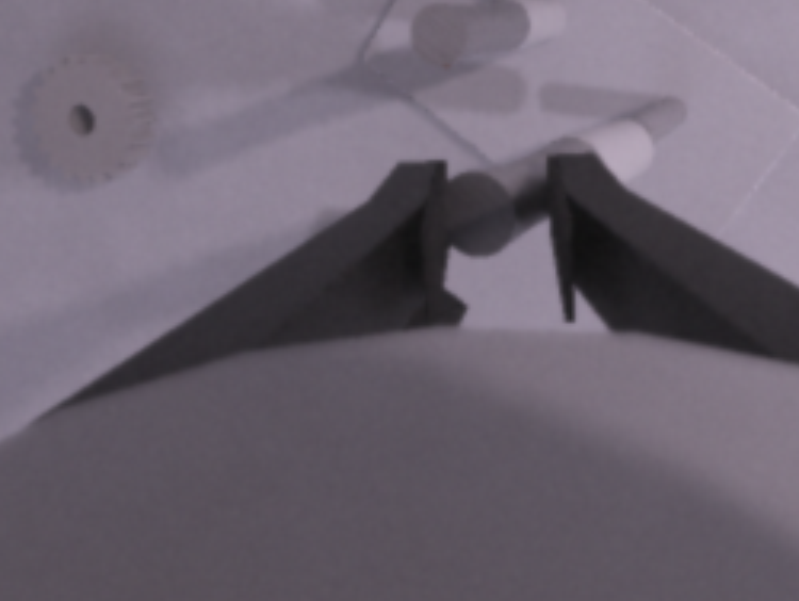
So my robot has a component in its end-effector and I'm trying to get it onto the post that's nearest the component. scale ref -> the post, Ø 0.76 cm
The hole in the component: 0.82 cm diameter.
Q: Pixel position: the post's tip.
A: (634, 136)
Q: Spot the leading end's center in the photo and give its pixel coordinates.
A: (624, 149)
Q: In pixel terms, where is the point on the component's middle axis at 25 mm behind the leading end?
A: (579, 169)
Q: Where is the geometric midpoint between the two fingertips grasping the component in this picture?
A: (498, 196)
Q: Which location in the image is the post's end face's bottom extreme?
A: (633, 153)
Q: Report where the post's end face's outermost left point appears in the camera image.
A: (616, 135)
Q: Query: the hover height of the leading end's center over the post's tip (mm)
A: 17.5
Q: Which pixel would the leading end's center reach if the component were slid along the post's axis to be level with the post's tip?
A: (644, 136)
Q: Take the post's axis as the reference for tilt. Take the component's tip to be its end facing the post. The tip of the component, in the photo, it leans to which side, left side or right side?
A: right
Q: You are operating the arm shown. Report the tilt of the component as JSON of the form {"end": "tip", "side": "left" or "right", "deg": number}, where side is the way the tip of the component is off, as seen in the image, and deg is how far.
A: {"end": "tip", "side": "right", "deg": 4}
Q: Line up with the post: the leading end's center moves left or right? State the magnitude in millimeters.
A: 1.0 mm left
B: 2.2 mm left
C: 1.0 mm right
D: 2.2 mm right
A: B
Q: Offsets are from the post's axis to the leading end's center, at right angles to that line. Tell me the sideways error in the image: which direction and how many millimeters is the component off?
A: Right, 2.2 mm
